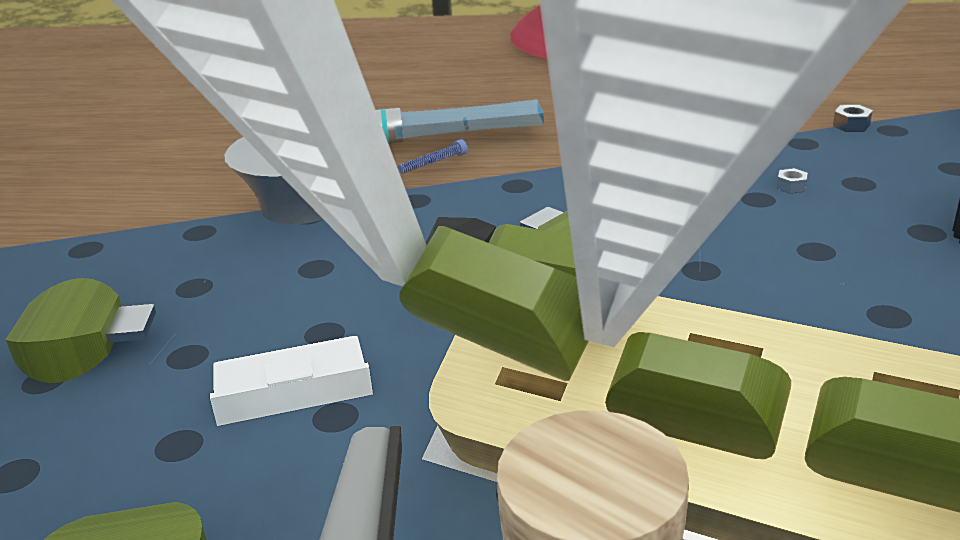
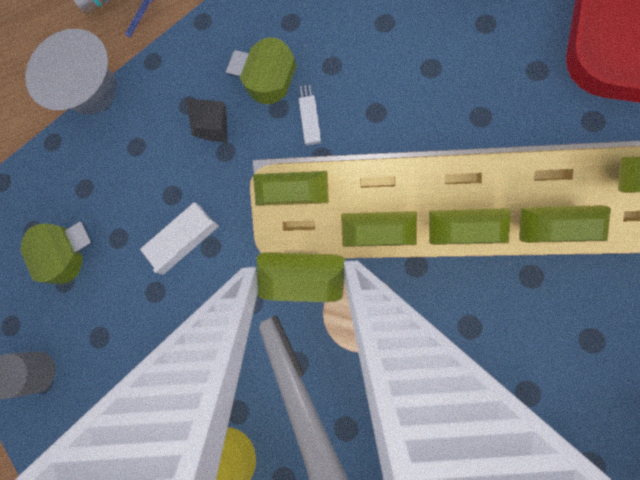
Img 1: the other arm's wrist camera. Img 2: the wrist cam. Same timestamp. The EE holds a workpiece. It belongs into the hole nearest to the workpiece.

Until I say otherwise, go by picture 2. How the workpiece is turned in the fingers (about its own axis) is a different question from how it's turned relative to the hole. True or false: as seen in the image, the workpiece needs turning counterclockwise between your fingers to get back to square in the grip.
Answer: True
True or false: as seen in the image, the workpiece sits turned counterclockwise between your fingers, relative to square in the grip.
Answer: False
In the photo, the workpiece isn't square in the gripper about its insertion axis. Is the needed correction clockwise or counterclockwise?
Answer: Counterclockwise
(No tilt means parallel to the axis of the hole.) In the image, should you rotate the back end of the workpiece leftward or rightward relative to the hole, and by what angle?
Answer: Leftward, 8.5°
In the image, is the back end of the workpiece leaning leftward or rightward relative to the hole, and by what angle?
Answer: Rightward, 8.5°
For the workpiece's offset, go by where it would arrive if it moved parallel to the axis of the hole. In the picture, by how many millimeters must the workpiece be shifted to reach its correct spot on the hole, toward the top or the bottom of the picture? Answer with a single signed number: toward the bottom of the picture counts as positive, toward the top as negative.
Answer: -7.1 mm
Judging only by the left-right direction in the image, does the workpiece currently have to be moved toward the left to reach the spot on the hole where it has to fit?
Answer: Yes
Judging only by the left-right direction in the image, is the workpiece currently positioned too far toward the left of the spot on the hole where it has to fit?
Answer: No
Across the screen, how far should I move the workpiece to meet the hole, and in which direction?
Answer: 5.4 mm to the left
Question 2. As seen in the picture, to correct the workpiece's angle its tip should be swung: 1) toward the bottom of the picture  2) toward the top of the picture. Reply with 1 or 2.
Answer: 1
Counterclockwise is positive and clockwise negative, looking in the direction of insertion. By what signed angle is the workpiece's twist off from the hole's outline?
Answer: -6.1°
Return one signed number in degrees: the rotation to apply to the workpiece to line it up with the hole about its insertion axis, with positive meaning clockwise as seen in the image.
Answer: -6.1
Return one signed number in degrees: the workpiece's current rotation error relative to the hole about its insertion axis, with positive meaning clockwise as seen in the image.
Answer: 6.1
